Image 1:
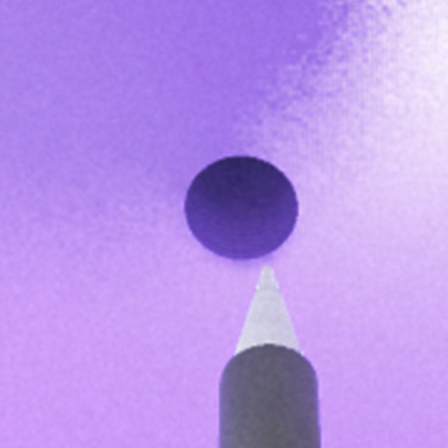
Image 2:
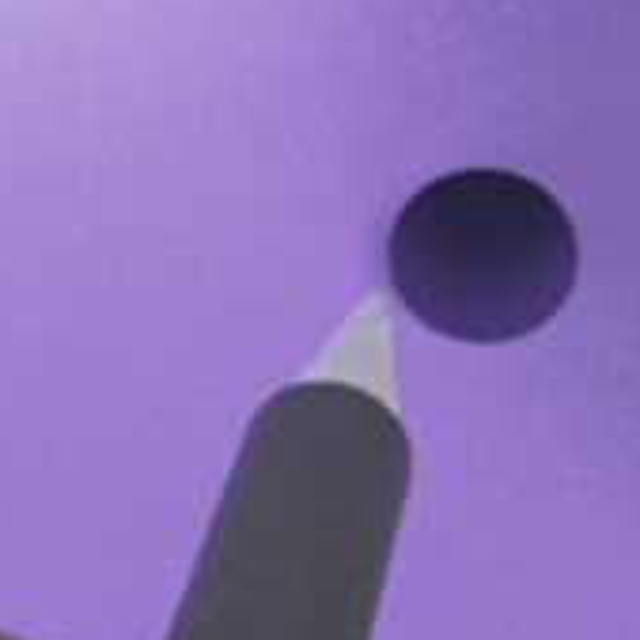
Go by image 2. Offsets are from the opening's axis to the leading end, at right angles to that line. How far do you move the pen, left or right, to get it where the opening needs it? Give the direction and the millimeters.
6.6 mm right
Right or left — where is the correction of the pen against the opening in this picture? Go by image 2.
Right
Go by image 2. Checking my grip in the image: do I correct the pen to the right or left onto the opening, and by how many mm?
Right, 6.6 mm
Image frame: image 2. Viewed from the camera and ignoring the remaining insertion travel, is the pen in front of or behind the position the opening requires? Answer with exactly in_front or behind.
behind
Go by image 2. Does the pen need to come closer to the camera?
Yes.
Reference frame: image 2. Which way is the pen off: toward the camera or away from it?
Away from the camera, 2.8 mm.
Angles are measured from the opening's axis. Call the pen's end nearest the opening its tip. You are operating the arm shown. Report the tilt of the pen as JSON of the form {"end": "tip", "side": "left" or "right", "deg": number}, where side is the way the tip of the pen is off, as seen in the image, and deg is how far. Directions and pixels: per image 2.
{"end": "tip", "side": "right", "deg": 4}
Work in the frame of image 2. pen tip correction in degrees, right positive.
-4
